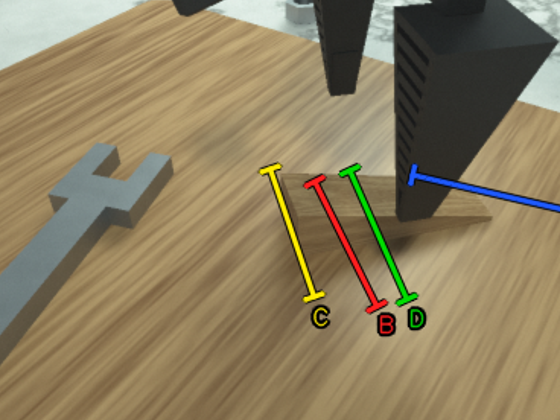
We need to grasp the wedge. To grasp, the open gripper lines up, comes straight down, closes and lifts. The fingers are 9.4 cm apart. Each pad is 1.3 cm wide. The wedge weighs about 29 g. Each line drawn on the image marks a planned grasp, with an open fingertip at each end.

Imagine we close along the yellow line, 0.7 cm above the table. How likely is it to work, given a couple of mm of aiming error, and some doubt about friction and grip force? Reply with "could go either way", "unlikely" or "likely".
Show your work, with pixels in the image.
Open fingertips: (270, 168) and (314, 296)
Way in: clear.
The fingers overlap it by 1.8 cm from their tips.
Width at the pads: 3.2 cm
Once gripped, the pads press on it head-on.
Weight: about 29 g
Center of mass: (362, 208), 3.6 cm horizontally from the middle of where it's gripped
The pads can hold that.
Answer: likely
